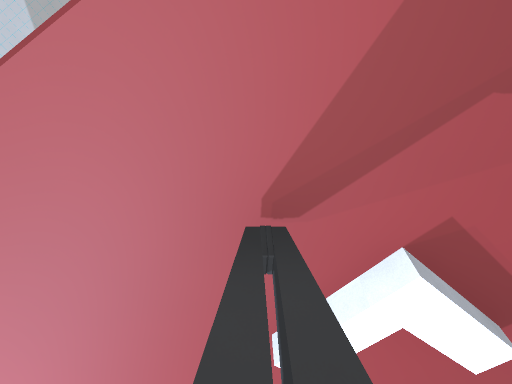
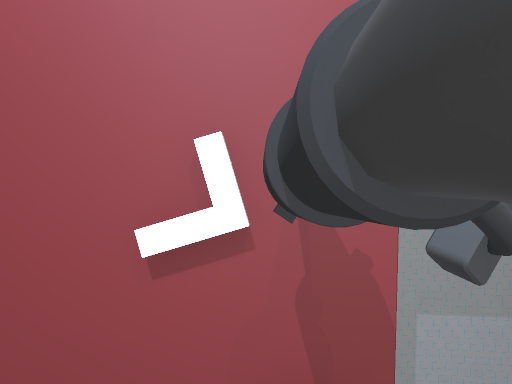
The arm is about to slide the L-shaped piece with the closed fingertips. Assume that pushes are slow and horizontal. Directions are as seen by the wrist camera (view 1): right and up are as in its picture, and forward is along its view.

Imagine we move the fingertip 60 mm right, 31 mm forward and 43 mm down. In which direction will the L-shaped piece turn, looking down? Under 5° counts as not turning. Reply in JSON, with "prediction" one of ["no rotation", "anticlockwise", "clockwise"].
{"prediction": "no rotation"}

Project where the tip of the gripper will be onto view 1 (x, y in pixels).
[374, 305]

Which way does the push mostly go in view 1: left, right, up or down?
right
